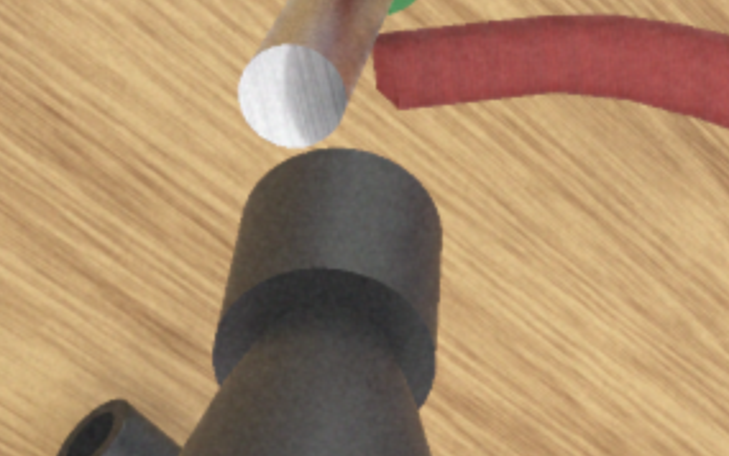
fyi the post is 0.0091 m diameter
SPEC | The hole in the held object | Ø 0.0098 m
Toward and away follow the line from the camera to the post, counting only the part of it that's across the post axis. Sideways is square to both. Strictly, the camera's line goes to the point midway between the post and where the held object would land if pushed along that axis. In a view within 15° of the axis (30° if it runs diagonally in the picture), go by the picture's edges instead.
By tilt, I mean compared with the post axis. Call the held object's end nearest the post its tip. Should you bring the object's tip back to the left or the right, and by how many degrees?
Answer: The right, 7°
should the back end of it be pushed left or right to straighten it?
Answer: left
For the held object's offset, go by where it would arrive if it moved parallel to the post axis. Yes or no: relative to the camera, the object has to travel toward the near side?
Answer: Yes
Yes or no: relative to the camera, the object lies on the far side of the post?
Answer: Yes
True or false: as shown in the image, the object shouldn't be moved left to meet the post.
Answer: False
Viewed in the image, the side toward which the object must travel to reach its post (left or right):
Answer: Left
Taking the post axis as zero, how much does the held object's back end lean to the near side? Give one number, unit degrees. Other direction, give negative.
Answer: -8
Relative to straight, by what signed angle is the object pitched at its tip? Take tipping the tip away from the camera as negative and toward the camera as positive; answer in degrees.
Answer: +8°
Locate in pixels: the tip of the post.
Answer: (292, 96)
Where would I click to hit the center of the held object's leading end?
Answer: (342, 233)
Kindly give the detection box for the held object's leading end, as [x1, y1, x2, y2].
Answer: [241, 145, 442, 317]
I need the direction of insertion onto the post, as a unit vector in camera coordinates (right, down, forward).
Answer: [-0.02, -0.35, 0.93]
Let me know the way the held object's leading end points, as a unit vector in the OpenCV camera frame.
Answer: [-0.07, -0.51, 0.86]
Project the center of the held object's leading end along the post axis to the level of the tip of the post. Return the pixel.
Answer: (371, 155)
